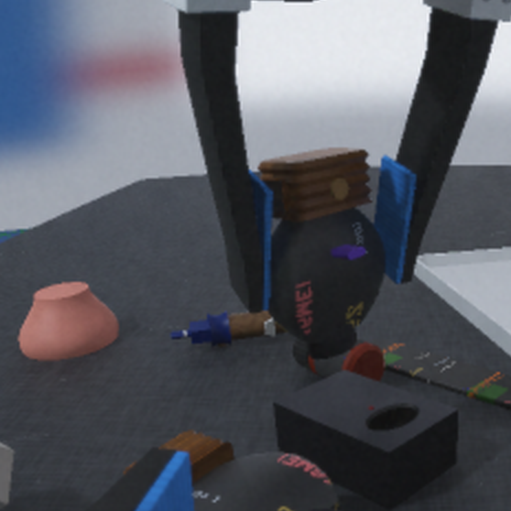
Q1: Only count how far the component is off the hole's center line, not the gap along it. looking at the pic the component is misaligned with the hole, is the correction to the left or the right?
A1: to the right
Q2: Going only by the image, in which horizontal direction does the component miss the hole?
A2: Leftward
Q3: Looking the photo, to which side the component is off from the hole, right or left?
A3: Left
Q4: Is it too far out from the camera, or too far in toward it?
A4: Too far out from the camera, 16.3 mm.
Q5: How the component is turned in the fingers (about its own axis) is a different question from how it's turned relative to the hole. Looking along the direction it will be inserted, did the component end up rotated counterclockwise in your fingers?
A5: Yes
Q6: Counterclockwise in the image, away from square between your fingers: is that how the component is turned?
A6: Yes
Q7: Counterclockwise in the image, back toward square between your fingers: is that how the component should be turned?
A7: No
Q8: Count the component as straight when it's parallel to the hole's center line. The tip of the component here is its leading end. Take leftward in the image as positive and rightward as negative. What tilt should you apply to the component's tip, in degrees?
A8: 3°
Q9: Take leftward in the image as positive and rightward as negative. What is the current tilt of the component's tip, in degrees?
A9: -3°
